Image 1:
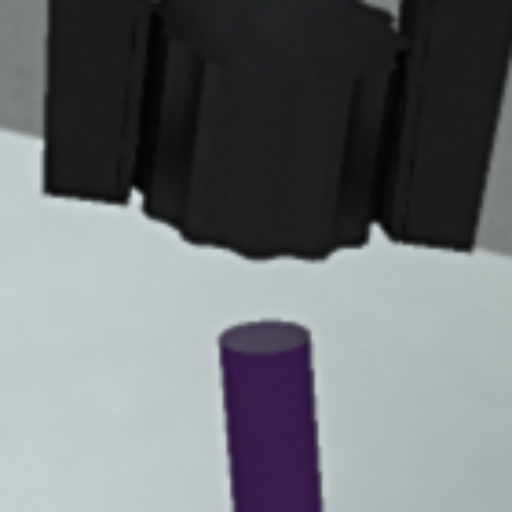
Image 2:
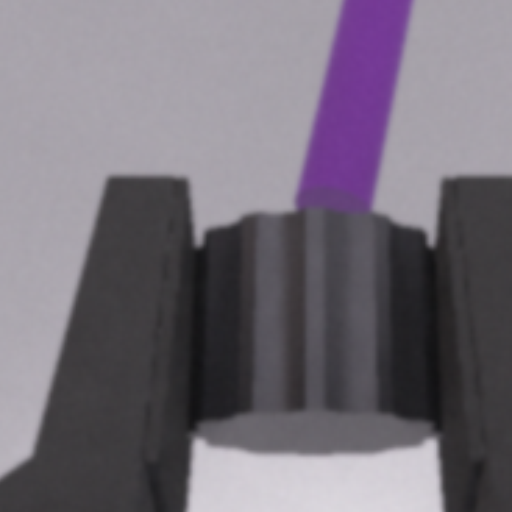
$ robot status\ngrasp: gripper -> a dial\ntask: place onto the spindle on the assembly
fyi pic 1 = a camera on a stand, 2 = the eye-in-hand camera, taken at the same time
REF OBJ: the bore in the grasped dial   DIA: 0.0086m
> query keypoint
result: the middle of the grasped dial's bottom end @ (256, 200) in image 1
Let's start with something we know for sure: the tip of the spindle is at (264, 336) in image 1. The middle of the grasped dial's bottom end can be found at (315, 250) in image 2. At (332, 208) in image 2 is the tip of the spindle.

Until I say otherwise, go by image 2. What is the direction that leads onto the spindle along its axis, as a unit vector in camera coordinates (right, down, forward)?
[0.19, -0.84, 0.51]
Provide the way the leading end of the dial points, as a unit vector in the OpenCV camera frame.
[0.00, -0.93, 0.37]
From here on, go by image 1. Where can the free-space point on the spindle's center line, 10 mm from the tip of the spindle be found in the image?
(256, 230)
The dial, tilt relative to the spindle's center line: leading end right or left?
left
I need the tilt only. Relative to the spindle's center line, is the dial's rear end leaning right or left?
right
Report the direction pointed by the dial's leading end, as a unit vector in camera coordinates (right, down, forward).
[-0.22, 0.79, 0.57]
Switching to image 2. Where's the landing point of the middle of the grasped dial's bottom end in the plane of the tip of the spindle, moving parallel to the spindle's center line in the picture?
(334, 163)
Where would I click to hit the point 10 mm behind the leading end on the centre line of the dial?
(315, 353)
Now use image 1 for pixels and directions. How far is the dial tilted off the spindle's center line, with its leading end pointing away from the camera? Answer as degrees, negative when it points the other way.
10
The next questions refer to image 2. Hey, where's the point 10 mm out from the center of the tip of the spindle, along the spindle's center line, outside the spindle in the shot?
(314, 291)
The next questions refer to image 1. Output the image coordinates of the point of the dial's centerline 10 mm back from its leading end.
(269, 101)
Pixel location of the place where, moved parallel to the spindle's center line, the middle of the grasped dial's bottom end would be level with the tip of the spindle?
(264, 303)
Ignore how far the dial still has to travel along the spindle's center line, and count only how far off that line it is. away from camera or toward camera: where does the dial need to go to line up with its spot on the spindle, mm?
toward camera, 9 mm
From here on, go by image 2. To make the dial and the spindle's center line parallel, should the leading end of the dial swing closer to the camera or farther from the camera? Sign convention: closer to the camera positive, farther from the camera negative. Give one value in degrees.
-9
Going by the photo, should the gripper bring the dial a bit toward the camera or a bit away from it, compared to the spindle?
A bit away from the camera, 9 mm.
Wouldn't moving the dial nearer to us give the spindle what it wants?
No
